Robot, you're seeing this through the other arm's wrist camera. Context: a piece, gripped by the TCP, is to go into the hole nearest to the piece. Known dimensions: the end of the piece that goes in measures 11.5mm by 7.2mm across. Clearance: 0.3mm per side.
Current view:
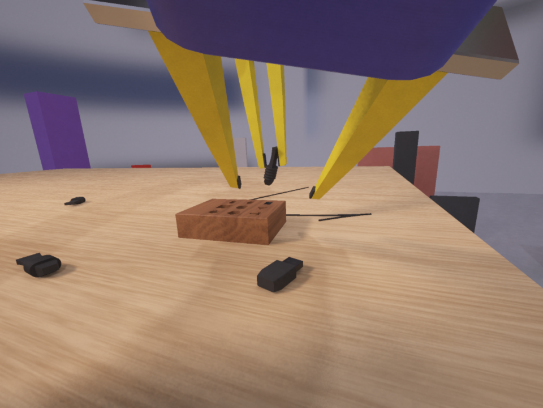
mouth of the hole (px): (268, 203)
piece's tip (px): (268, 184)
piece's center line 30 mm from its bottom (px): (274, 157)
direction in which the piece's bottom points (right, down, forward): [-0.21, 0.90, 0.38]
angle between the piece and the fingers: 23 deg
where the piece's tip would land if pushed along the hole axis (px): (269, 202)
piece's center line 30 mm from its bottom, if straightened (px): (267, 155)

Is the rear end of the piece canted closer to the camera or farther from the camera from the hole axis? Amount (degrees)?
closer, 10 deg

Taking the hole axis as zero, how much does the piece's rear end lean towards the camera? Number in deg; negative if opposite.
10

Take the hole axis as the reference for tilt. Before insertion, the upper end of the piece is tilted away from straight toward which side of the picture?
Right

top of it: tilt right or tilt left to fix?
left

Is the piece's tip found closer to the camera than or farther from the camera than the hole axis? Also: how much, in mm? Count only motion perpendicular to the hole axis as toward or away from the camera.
Can't tell exactly from this view: somewhere between 9.0 mm closer and 12.0 mm farther. I'd look again from closer, or from another side.

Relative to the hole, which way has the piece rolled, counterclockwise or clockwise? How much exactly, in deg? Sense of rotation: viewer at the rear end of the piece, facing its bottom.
Hard to tell from this view: somewhere between 29 deg clockwise and 15 deg counterclockwise. I'd look again from closer, or from another side.

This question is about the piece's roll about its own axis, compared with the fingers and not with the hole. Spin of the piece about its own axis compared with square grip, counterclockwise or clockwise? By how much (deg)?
Hard to tell from this view: somewhere between 33 deg clockwise and 11 deg counterclockwise. I'd look again from closer, or from another side.

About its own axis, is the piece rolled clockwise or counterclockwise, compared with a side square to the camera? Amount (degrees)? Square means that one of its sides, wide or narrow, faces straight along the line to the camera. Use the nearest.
Unclear from this view: probably between 30 deg clockwise and 15 deg counterclockwise. A closer look or another angle would help.
